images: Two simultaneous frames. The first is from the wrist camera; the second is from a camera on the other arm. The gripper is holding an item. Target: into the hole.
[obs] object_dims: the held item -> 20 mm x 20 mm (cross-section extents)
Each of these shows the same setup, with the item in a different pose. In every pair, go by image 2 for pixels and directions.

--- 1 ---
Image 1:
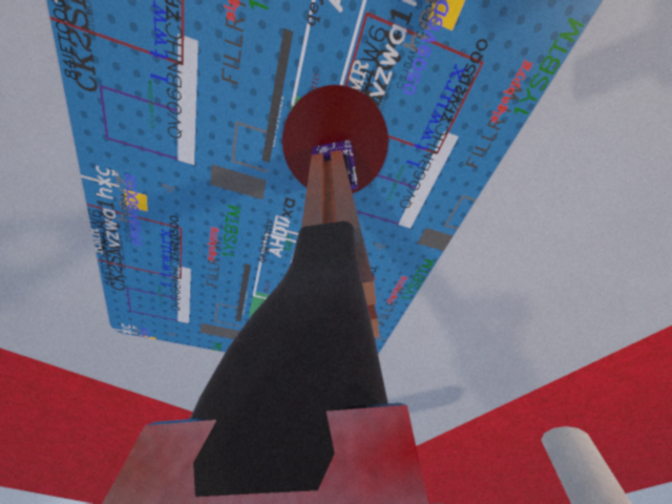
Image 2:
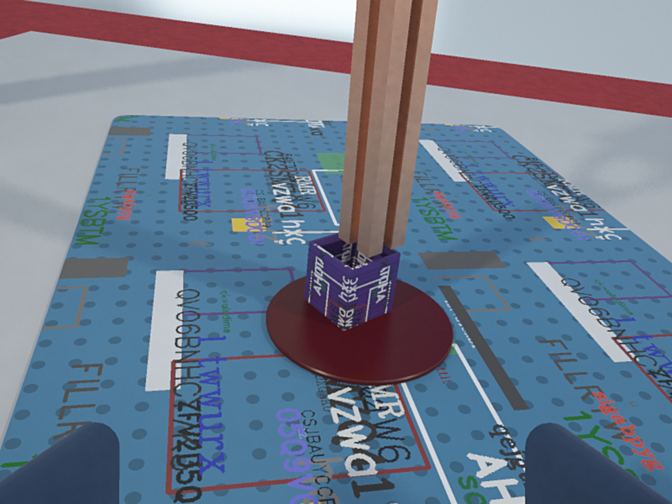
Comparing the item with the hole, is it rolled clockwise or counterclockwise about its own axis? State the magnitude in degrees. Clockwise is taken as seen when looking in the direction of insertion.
2° clockwise

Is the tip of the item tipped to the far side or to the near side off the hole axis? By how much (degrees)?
1° to the far side

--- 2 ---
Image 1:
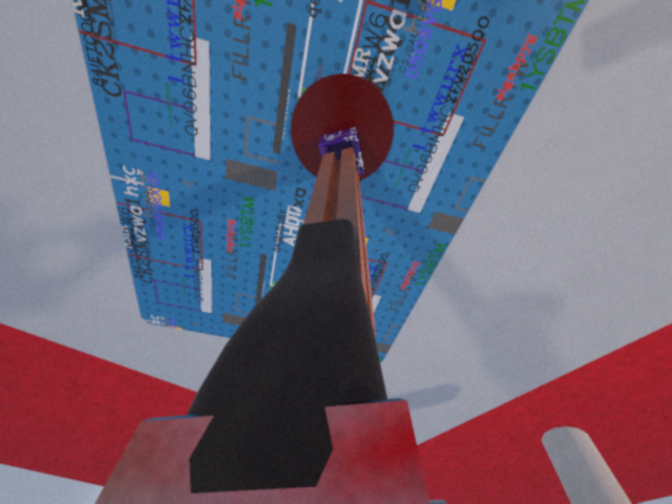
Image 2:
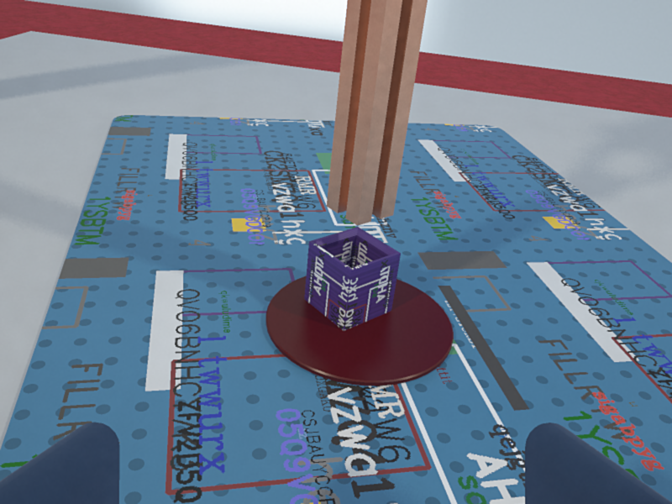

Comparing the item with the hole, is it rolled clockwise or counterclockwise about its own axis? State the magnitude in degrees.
0°

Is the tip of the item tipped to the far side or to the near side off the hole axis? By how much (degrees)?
0°
